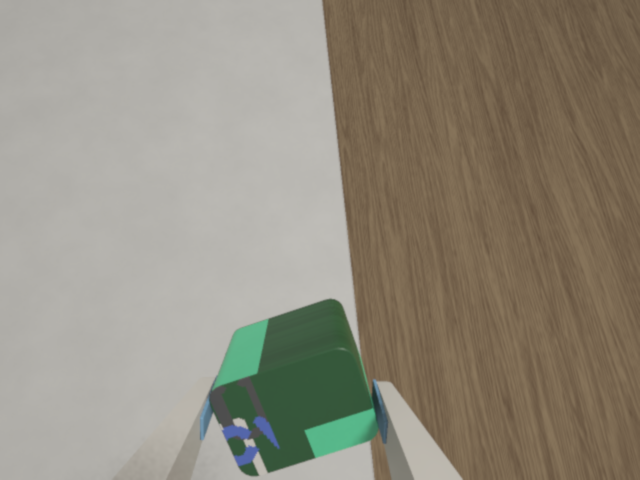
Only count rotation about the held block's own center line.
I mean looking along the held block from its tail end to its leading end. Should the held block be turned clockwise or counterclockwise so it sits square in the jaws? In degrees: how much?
22° clockwise
